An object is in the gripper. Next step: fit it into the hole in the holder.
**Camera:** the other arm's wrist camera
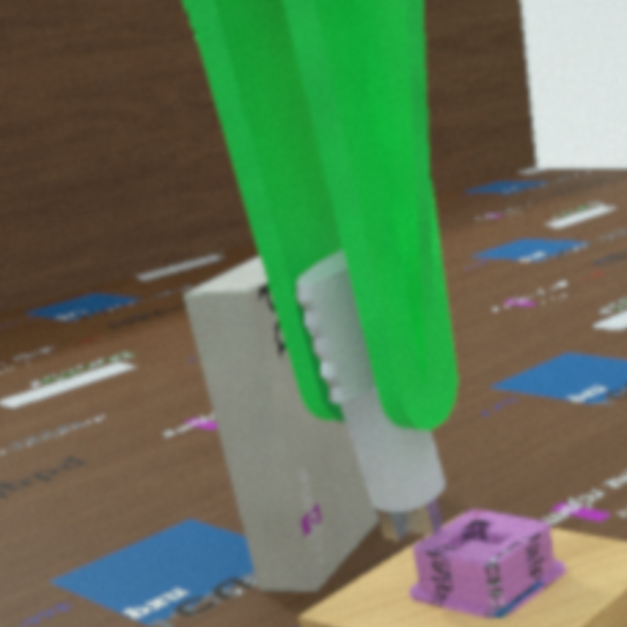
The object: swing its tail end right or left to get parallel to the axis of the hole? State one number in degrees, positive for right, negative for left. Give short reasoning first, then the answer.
Tip at (419, 528)
50 mm back along its center line: (342, 269)
If it were straight, that would be at (372, 256)
The difference has a component of 30.9 px left
At about 6.06 px/mm, that's 30.9 / 6.06 = 5.1 mm
Its tail end leans asin(5.1 / 50) = 6° that way, so its tip points right
Answer: +6
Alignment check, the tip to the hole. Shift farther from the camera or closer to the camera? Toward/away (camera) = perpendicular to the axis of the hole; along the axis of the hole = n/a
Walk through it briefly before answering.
Tip at (419, 528), hole at (481, 534)
Gap along the axis ≈ 0.9 mm
Pushed straight in, it lands at (419, 533)
Its miss has a component of 11.1 px farther from the camera
Scale that way ≈ 2.13 px/mm
Offset = 11.1 / 2.13 = 5.2 mm
Answer: closer
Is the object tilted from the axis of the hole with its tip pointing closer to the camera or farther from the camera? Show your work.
If it were straight, the object would be seen about 67° from end-on
It's seen about 62° from end-on
Its tail end leans 67 - 62 = 5° closer to the camera, so its tip points farther from the camera
Answer: farther
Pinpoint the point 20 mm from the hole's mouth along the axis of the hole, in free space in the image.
(467, 432)
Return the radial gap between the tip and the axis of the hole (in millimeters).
12.6 mm
